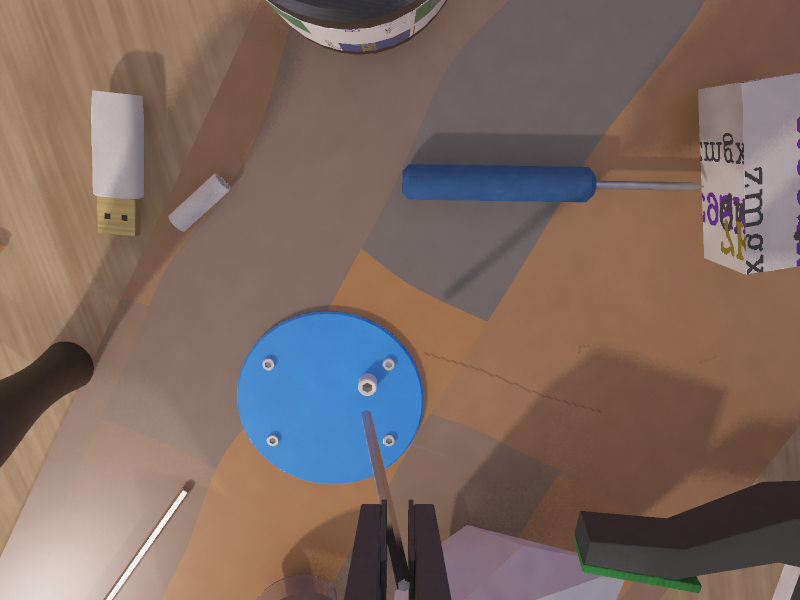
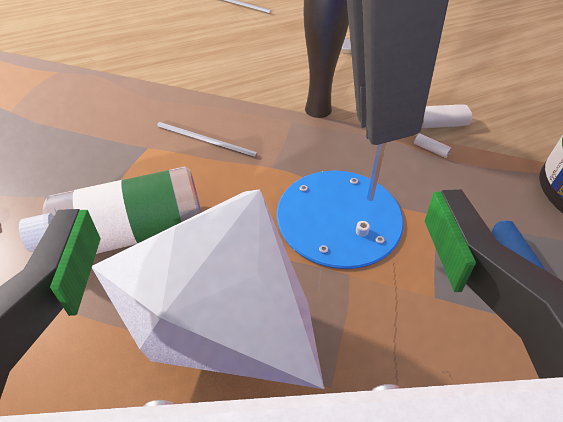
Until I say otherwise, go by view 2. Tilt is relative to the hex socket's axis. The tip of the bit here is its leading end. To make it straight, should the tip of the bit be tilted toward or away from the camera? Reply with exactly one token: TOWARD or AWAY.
TOWARD
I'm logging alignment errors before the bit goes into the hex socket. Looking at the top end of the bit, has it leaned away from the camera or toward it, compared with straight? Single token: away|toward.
toward
